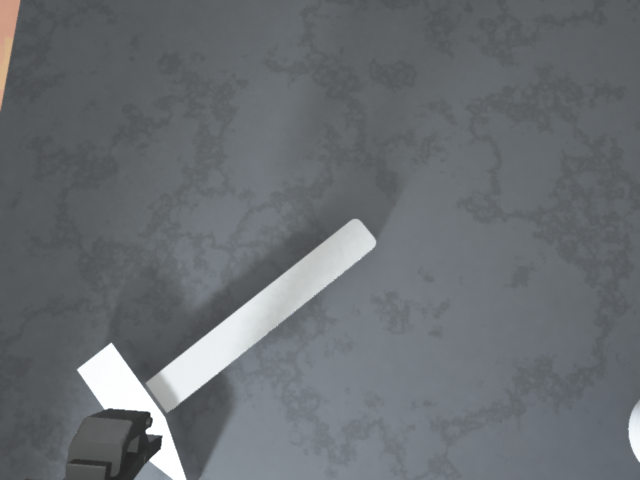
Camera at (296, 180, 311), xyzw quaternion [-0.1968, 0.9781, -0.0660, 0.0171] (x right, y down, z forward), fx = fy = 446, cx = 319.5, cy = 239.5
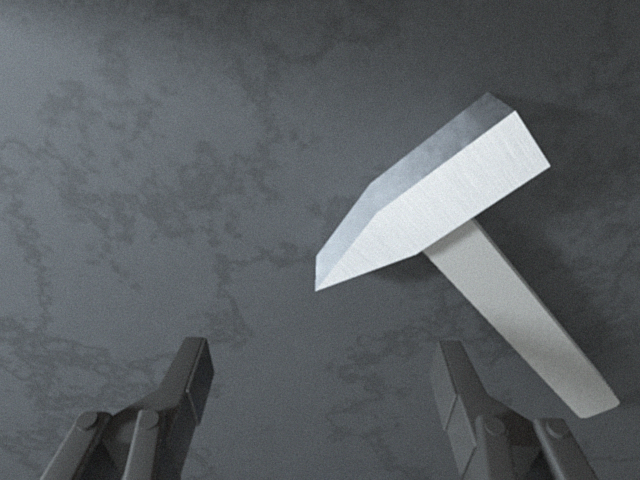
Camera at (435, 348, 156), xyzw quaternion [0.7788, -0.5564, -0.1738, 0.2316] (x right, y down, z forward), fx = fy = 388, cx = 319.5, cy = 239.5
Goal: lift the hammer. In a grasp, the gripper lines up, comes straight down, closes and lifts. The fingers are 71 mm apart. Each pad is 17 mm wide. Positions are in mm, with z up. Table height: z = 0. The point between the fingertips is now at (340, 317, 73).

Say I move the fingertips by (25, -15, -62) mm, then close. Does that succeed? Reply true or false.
false

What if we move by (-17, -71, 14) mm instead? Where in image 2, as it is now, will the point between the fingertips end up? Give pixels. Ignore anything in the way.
(500, 467)

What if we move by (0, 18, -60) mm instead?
(285, 238)

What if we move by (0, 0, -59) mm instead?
(323, 249)

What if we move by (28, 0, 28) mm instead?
(362, 380)

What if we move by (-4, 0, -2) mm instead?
(318, 358)

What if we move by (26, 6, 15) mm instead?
(330, 334)

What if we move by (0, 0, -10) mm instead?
(322, 334)

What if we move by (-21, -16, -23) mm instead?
(342, 353)
